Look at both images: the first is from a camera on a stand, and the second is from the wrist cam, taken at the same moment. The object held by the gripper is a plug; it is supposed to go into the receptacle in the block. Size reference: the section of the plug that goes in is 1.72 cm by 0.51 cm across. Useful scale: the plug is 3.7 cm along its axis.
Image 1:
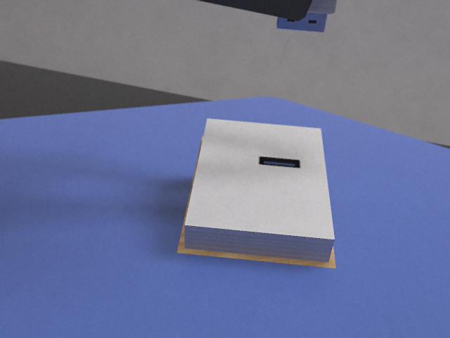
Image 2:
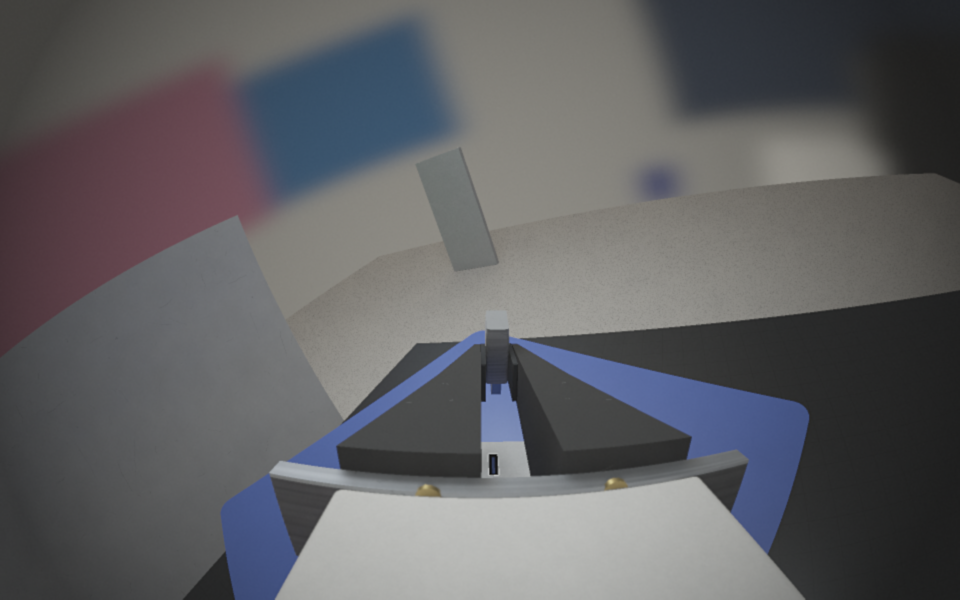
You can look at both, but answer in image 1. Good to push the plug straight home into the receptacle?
Yes. It's lined up and straight, so guide it straight in.
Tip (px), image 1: (300, 28)
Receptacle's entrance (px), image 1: (279, 162)
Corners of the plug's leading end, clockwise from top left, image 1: (276, 23), (323, 27), (324, 32), (276, 28)
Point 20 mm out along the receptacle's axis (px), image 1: (285, 123)
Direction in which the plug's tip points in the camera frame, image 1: [-0.05, 0.79, 0.61]
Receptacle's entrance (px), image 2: (493, 464)
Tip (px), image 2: (495, 384)
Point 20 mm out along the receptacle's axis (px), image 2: (494, 441)
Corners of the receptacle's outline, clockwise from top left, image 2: (488, 454), (497, 454), (498, 475), (488, 475)
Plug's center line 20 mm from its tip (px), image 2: (496, 351)
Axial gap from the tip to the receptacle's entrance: 61.1 mm
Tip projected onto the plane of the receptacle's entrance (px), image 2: (492, 464)
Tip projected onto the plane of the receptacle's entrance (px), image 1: (280, 161)
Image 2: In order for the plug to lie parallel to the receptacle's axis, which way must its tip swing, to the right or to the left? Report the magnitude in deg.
0°
